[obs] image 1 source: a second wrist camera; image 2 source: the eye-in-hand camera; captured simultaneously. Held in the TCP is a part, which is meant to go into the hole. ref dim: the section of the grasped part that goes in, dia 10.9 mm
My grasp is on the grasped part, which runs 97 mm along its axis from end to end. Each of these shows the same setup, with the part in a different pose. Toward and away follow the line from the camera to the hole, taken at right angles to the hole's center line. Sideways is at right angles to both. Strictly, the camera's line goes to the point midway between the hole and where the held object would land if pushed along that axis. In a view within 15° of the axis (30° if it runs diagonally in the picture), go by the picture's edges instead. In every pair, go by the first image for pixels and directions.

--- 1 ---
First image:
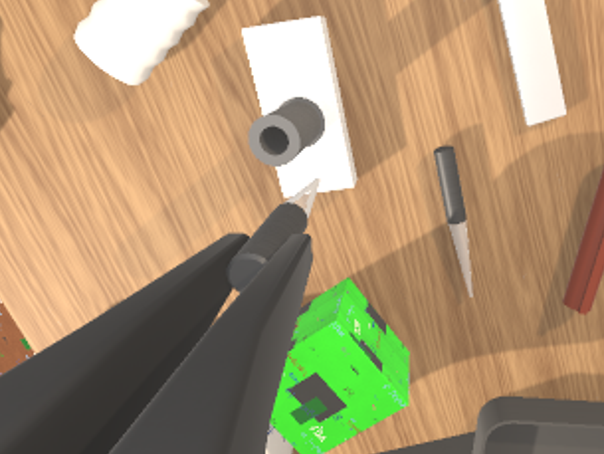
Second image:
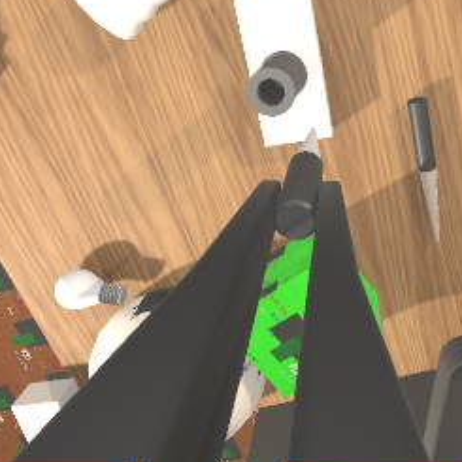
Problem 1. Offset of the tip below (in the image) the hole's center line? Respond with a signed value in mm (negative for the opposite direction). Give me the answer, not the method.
14.9
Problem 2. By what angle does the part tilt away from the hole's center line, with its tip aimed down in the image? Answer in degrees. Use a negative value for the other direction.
0

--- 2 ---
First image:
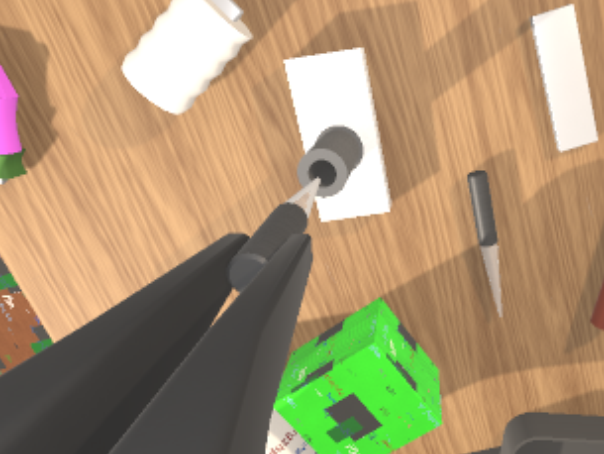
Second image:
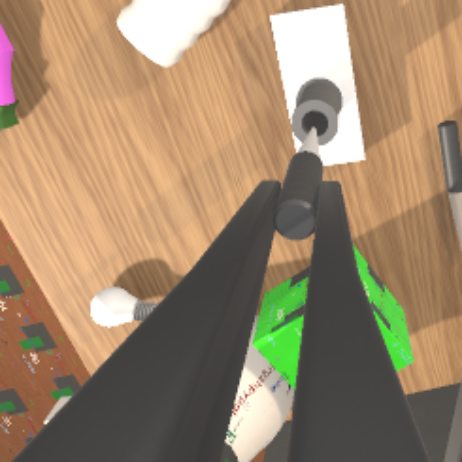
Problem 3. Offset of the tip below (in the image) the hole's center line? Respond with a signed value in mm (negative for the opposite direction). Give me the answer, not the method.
0.0
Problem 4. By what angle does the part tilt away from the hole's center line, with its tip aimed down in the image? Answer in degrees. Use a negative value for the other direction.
0

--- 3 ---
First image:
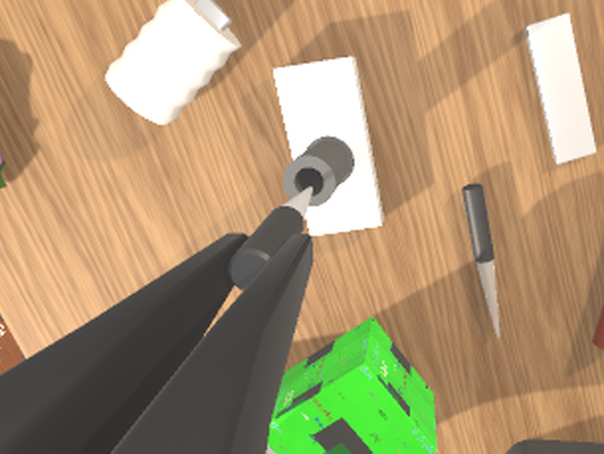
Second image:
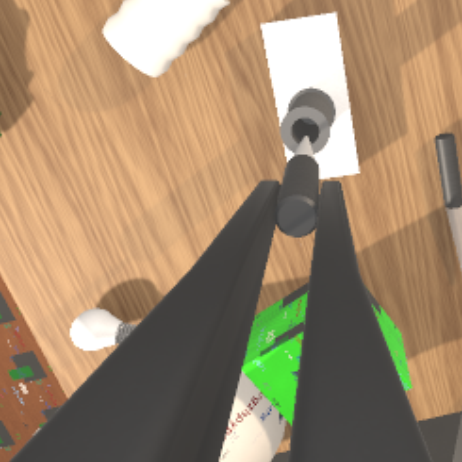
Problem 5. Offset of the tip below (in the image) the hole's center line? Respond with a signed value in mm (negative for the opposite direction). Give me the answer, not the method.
3.0
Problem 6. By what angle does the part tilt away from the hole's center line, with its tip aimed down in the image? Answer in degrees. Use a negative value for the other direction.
0

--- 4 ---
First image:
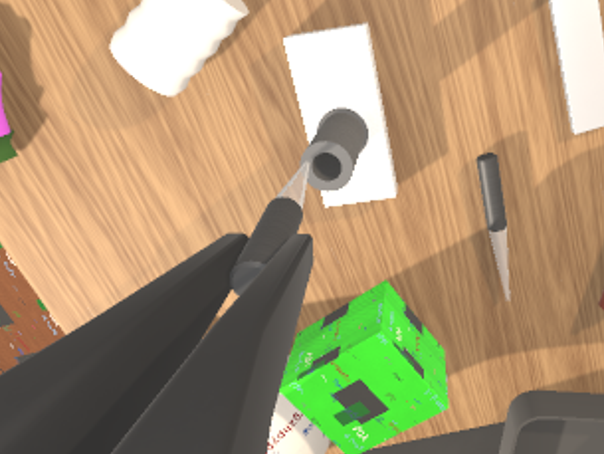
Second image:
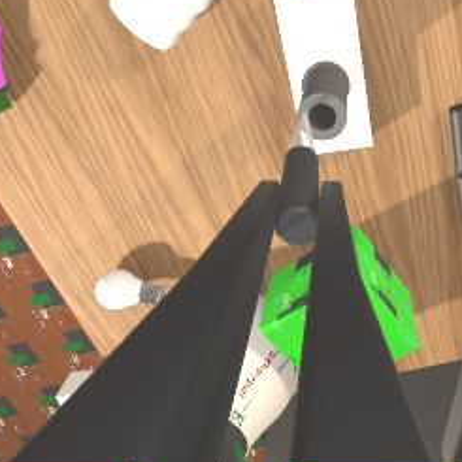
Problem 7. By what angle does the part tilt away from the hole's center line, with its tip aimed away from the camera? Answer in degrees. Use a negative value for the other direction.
1

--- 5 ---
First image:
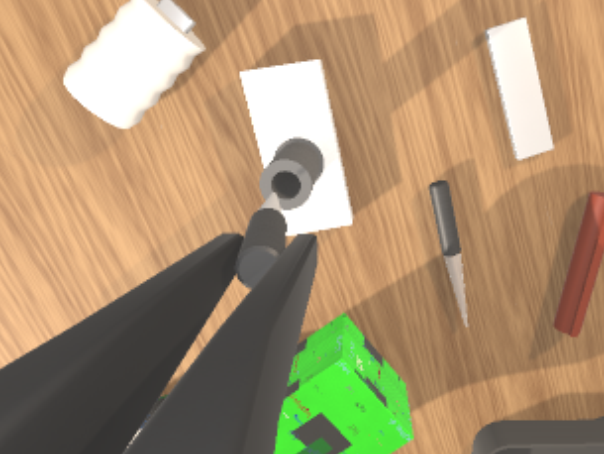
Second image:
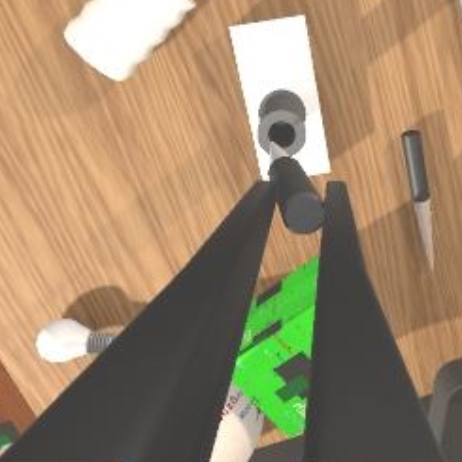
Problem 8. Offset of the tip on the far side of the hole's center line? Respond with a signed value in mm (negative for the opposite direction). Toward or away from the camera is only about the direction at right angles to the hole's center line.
4.8
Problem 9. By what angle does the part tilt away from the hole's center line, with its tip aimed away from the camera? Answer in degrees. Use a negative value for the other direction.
6
